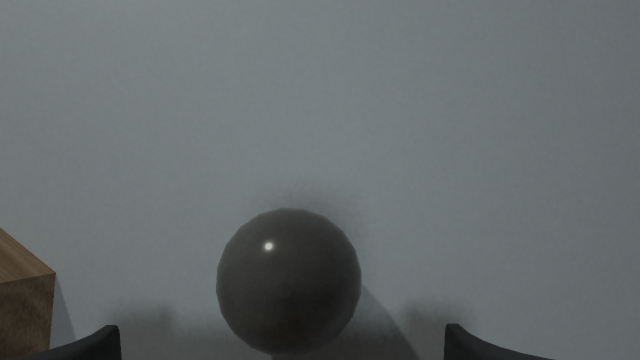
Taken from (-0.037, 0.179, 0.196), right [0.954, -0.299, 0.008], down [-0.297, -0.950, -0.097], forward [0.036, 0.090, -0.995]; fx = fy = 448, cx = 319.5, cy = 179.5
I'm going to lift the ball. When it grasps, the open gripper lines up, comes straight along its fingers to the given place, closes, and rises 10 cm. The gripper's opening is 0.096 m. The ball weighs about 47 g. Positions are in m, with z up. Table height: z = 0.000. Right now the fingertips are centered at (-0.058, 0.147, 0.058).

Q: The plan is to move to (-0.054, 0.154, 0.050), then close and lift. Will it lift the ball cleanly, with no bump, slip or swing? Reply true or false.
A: false
